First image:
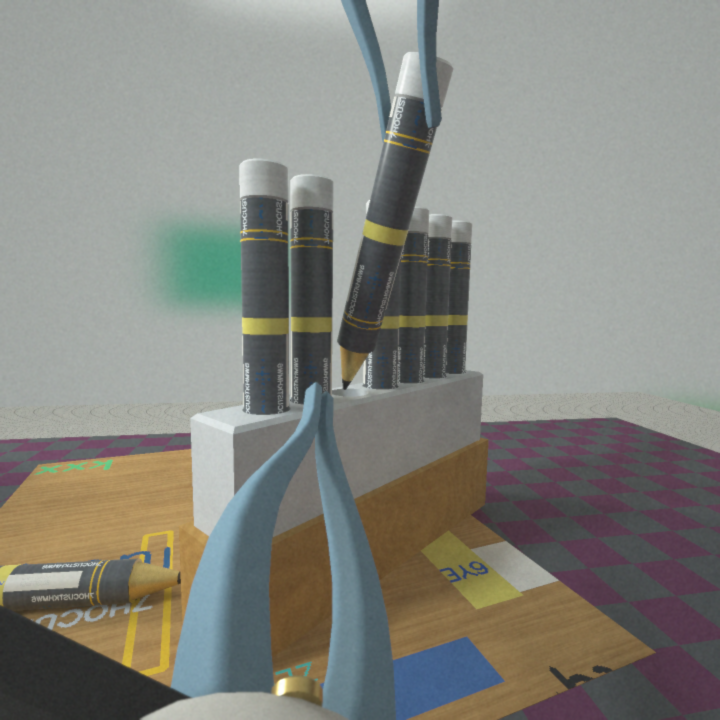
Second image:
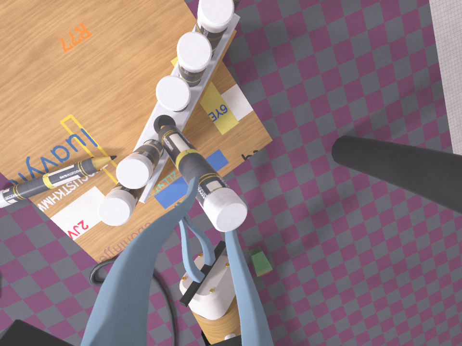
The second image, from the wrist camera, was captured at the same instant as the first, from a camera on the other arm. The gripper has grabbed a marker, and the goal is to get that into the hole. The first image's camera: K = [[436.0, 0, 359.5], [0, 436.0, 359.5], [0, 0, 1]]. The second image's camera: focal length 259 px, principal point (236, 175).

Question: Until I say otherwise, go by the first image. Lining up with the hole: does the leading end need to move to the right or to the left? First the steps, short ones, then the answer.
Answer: Leading end at (344, 389), hole at (348, 392)
Gap along the axis ≈ 1.6 mm
Pushed straight in, it lands at (344, 392)
Its miss has a component of 4.5 px to the left
Scale that way ≈ 2.0 px/mm
Offset = 4.5 / 2.0 = 2.2 mm
=> right
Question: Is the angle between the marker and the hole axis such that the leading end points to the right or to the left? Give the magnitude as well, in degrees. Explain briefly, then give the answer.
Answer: Leading end at (344, 389)
50 mm back along its center line: (368, 295)
If it were straight, that would be at (345, 287)
The difference has a component of 22.2 px to the right
At about 2.14 px/mm, that's 22.2 / 2.14 = 10.4 mm
Its rear end leans asin(10.4 / 50) = 12° that way, so its leading end points to the left
=> left, 12°
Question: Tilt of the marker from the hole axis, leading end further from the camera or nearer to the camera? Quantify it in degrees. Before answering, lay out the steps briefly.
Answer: If it were straight, the marker would be seen about 79° from end-on
It's seen about 60° from end-on
Its rear end leans 79 - 60 = 19° nearer to the camera, so its leading end points further from the camera
=> further, 19°
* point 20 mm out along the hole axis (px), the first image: (349, 352)
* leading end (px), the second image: (162, 126)
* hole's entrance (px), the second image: (164, 125)
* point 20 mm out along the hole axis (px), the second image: (163, 126)
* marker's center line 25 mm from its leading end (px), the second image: (169, 135)
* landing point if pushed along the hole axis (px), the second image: (162, 126)
